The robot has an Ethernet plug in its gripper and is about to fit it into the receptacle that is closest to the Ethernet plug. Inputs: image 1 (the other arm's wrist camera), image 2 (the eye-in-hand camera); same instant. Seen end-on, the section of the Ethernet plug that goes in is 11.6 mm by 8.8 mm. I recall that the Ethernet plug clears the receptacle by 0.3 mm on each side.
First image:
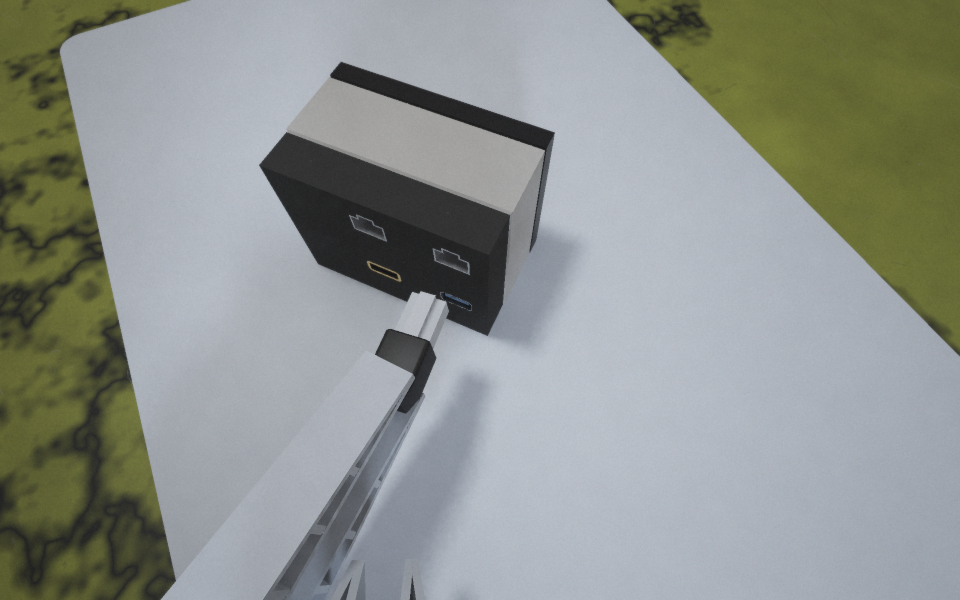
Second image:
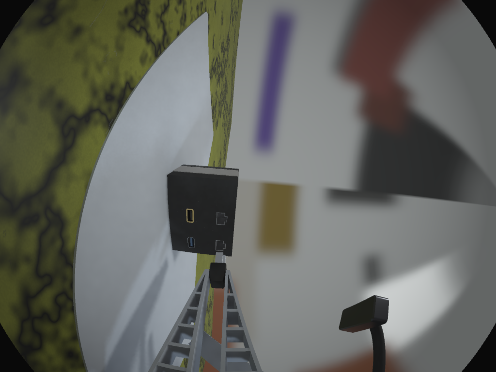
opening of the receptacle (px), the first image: [451, 261]
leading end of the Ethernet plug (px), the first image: [430, 301]
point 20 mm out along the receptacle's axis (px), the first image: [423, 311]
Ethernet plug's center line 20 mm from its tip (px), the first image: [406, 357]
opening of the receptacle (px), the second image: [219, 245]
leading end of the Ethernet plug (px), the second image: [219, 256]
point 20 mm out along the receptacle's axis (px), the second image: [217, 257]
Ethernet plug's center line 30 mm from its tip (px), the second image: [217, 280]
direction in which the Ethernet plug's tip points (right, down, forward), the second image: [-0.06, -0.37, 0.93]
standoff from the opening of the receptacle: 17 mm
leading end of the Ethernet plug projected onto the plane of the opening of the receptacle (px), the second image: [221, 246]
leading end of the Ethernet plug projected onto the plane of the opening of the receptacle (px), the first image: [453, 260]

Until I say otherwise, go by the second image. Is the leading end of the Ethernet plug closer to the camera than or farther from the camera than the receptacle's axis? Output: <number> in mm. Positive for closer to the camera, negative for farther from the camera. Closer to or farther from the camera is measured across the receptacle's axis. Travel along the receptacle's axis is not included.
-1

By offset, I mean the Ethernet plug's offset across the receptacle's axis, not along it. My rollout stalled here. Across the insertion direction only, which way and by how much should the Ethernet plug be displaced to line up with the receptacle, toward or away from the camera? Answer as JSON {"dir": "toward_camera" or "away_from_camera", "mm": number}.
{"dir": "toward_camera", "mm": 1}

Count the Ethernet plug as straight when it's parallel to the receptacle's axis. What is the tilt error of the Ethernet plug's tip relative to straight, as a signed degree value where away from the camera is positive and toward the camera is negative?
-5°

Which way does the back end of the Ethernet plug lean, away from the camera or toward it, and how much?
Away from the camera, 5 degrees.
